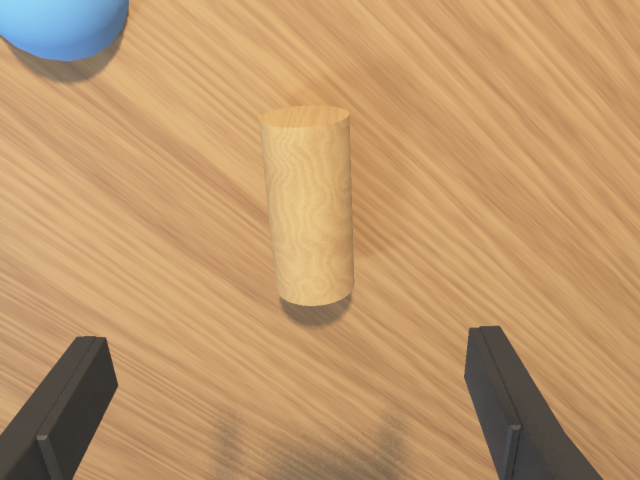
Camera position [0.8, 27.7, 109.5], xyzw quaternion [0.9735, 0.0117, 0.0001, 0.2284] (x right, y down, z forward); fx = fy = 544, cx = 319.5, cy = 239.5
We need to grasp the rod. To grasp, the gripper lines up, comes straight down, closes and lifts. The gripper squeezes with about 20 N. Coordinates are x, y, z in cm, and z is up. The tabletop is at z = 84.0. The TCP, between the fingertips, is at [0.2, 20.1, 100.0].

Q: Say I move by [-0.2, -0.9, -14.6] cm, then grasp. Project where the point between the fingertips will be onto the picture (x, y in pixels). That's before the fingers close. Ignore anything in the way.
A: [301, 172]

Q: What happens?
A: It's held firmly, and lifts cleanly.

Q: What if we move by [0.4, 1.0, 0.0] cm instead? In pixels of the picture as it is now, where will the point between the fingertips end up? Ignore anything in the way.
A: [309, 318]

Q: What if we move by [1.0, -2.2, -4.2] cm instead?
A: [329, 327]
